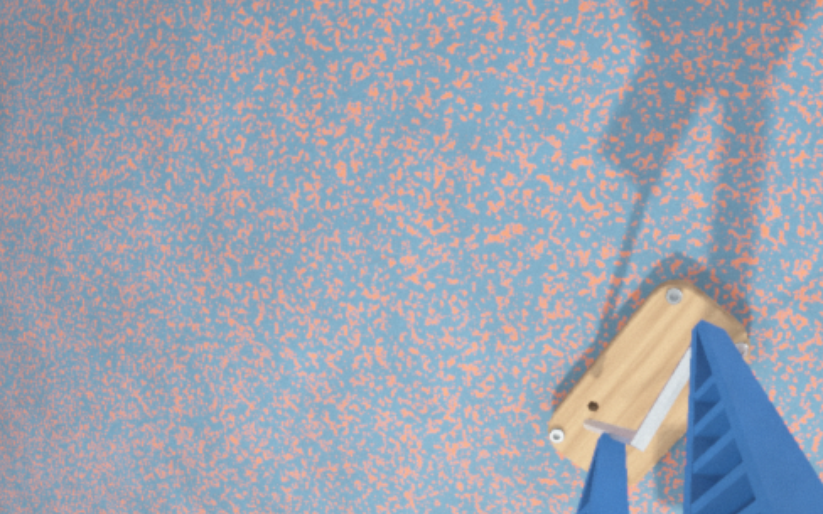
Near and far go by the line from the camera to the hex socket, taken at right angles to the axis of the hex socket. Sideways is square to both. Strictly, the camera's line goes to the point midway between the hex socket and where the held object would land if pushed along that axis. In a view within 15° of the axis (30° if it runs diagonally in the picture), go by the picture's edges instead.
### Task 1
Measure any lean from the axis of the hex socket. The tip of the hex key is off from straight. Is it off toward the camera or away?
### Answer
away
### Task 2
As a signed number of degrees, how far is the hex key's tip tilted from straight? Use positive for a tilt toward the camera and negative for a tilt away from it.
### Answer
-26.3°
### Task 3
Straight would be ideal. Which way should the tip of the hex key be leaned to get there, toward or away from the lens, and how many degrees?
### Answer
Toward the lens, 26.3°
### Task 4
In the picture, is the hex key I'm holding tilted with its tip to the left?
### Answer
Yes
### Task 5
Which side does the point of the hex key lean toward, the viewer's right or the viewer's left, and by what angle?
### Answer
The viewer's left, 8.7°
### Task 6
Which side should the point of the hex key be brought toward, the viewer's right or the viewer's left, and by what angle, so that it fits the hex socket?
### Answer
The viewer's right, 8.7°
